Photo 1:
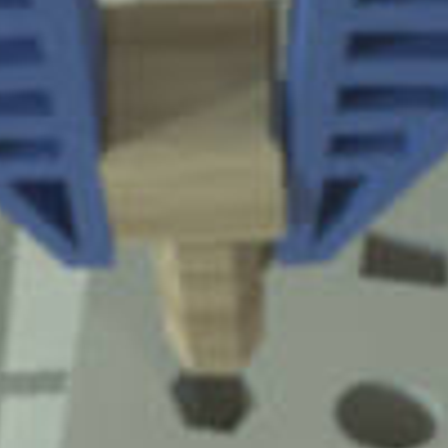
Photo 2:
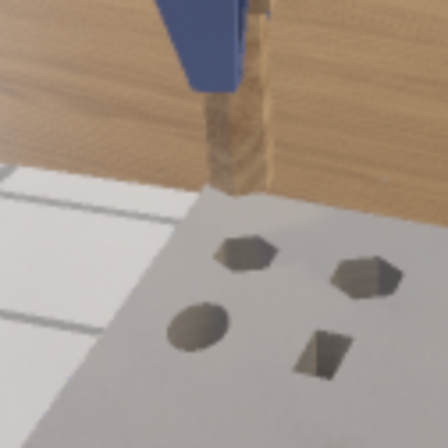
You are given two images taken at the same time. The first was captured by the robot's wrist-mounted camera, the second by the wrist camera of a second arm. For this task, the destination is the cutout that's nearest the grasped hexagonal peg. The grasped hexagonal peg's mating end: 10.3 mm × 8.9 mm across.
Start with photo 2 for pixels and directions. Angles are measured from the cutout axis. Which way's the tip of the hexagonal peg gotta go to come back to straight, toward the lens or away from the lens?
Away

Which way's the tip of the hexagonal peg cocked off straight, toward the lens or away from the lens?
Toward

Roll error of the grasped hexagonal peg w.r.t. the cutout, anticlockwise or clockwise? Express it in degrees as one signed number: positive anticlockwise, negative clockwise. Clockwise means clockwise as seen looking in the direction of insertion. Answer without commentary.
+8

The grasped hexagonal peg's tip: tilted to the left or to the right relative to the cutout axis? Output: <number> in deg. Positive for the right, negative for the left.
+1

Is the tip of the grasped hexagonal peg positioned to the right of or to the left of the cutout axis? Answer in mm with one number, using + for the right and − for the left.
0

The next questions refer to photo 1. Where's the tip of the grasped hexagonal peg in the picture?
[216, 334]

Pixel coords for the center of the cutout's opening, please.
[214, 393]

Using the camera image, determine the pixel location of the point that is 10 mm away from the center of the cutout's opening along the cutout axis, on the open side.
[215, 352]

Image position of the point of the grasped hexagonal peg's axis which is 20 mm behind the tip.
[206, 237]

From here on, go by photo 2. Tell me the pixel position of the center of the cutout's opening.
[245, 253]

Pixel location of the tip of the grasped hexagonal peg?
[242, 180]

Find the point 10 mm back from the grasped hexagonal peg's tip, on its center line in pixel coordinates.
[239, 123]

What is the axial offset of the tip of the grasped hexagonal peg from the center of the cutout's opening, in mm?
14

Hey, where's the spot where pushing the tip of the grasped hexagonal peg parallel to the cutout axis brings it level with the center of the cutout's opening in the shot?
[245, 253]

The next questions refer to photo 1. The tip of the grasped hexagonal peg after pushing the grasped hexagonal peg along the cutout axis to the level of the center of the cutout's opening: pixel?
[215, 394]

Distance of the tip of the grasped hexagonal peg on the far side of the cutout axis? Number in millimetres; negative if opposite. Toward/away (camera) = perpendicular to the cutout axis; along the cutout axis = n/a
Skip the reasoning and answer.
0

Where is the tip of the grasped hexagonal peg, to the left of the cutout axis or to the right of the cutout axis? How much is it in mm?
0 mm

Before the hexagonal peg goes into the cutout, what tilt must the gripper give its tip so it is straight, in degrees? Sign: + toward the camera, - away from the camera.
+2°

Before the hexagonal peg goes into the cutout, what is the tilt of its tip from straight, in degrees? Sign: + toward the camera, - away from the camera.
-2°
